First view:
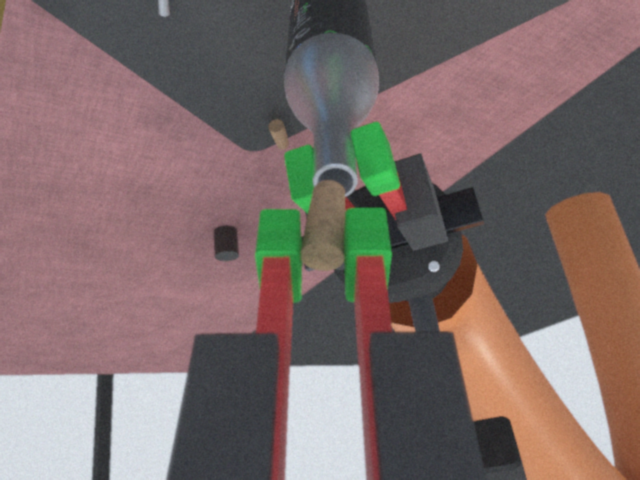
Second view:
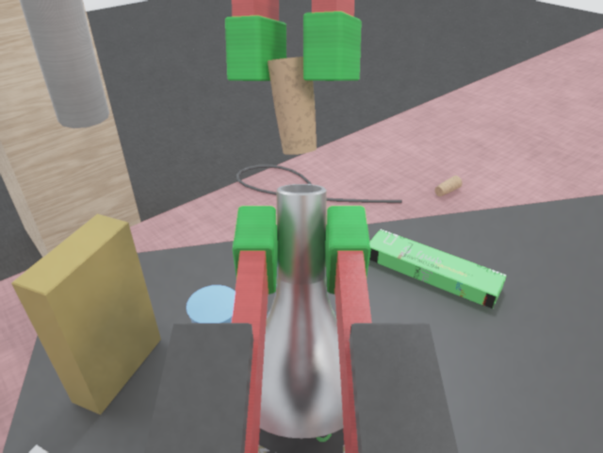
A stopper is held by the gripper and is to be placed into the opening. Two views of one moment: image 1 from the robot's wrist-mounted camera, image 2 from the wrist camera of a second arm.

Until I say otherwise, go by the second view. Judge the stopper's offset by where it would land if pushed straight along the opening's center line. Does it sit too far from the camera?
Yes.
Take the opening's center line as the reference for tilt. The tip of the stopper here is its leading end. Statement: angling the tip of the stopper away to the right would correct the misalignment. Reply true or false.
false
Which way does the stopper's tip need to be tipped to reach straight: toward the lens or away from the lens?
Toward the lens, by 2°.
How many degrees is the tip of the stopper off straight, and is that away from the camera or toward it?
2°, away from the camera
